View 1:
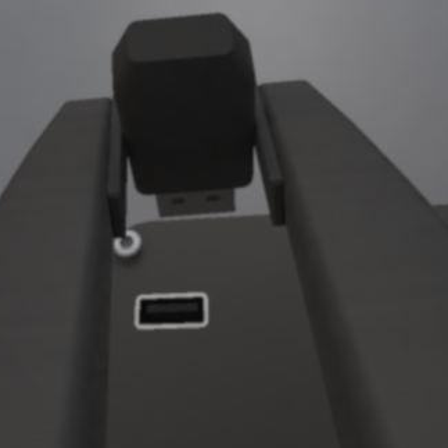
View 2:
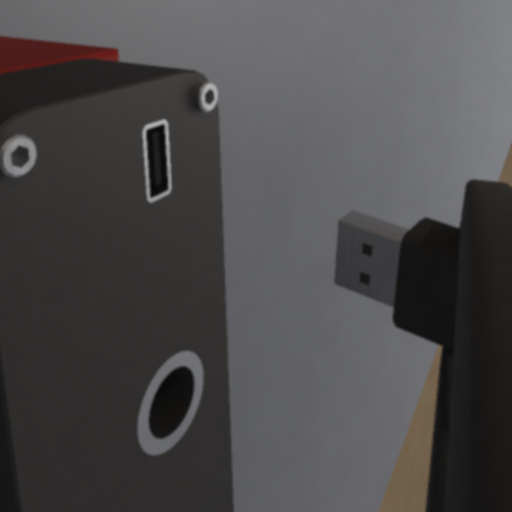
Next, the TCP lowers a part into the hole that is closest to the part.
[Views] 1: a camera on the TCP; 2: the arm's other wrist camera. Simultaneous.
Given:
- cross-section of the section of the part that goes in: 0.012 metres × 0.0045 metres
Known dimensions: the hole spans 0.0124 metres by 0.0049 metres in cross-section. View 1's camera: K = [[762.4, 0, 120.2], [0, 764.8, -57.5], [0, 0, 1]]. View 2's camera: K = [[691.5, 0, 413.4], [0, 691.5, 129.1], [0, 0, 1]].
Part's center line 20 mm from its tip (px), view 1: [189, 139]
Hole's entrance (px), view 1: [171, 310]
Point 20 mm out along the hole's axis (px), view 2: [257, 177]
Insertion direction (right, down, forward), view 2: [-0.94, -0.12, 0.32]

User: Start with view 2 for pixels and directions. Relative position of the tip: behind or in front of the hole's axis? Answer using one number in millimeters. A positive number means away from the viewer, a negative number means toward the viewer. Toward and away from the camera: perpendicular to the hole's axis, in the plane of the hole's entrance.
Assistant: 5.5
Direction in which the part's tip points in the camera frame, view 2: [-0.89, -0.25, 0.39]

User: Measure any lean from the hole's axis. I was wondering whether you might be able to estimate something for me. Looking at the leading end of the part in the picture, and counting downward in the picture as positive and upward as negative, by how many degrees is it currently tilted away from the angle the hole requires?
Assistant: -8°

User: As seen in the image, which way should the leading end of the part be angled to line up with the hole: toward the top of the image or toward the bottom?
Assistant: bottom
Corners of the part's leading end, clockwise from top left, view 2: [337, 219], [352, 208], [347, 271], [333, 284]
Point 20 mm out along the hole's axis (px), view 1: [151, 259]
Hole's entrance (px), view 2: [157, 160]

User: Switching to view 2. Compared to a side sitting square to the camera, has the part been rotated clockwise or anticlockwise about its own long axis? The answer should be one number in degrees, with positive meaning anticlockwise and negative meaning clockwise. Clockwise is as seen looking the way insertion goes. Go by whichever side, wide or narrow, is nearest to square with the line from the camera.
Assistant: 35
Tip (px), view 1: [195, 201]
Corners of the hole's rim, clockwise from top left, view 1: [139, 298], [203, 296], [204, 323], [138, 325]
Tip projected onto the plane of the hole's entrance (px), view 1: [224, 301]
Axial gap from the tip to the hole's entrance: 34.8 mm
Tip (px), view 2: [342, 246]

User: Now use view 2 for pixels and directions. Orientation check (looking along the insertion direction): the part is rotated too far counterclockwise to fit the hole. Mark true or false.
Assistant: True
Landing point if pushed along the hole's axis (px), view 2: [166, 212]

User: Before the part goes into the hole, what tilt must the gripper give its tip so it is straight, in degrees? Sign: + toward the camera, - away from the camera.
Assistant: +3°

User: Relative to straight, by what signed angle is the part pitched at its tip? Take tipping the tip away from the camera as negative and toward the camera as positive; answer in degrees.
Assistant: -3°
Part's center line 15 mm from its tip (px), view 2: [425, 277]

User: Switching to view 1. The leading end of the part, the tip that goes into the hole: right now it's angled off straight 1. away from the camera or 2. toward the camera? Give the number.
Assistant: 1

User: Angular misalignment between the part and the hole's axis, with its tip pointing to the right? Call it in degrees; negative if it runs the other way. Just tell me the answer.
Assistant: -4

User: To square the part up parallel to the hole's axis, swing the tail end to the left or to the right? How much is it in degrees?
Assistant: 4° left

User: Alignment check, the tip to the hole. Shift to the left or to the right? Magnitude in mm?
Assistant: 10.0 mm left
